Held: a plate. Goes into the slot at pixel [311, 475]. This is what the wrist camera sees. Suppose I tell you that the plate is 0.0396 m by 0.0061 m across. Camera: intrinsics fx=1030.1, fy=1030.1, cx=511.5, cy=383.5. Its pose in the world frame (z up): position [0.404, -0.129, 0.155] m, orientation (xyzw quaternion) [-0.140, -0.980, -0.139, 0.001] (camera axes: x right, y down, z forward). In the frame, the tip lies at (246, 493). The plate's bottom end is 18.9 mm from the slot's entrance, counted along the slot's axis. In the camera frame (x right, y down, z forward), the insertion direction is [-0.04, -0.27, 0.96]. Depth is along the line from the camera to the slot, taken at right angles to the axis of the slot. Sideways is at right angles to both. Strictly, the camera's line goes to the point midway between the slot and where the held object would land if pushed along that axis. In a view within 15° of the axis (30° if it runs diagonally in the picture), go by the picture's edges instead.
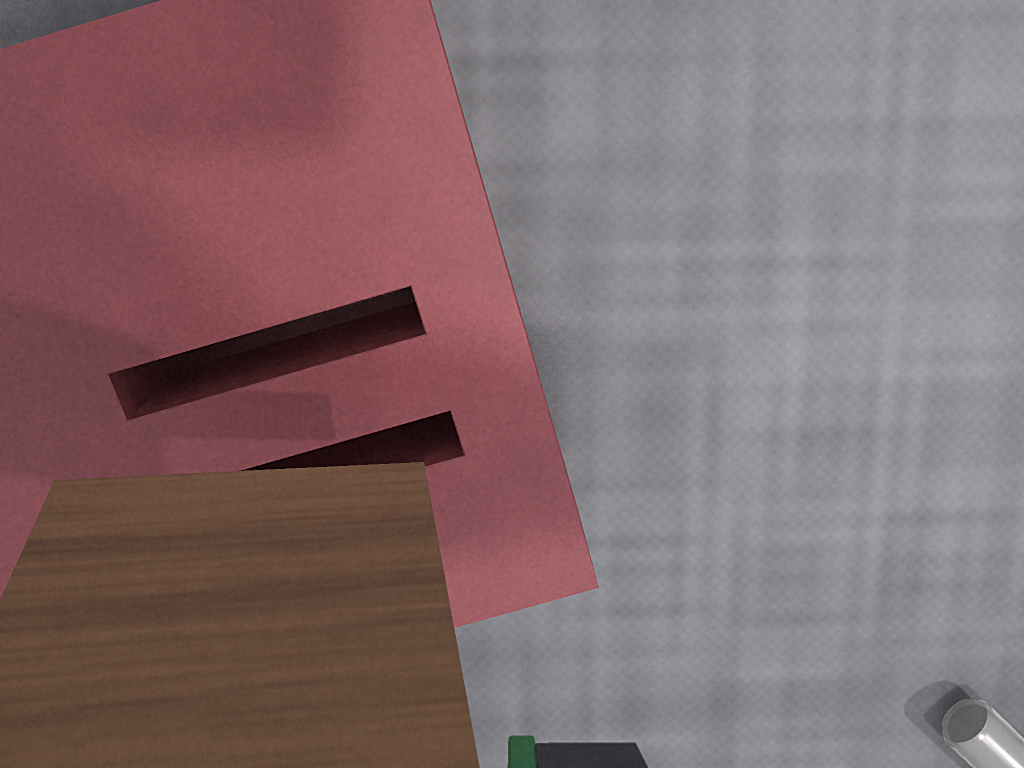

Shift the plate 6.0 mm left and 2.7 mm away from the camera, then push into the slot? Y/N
No. That move goes the wrong way. Tilt the plate's back end 11° left and 5° towards the camera, pivoting on its tip. Roll it 17° counterclockwise, as seen from its back end. Shift the plate 6.0 mm right and 2.7 mm away from the camera. Then slide it straight in.
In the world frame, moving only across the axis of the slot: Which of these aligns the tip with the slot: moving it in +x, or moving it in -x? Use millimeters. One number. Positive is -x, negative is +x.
2.6
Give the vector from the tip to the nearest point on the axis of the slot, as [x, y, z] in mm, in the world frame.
[-2.6, 6.0, 0.0]
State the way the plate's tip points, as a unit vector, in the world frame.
[0.07, -0.19, -0.98]
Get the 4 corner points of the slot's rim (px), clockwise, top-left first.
(157, 494), (450, 411), (464, 455), (175, 538)
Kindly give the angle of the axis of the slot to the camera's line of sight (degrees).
22
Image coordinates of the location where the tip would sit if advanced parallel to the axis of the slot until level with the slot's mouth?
(276, 438)
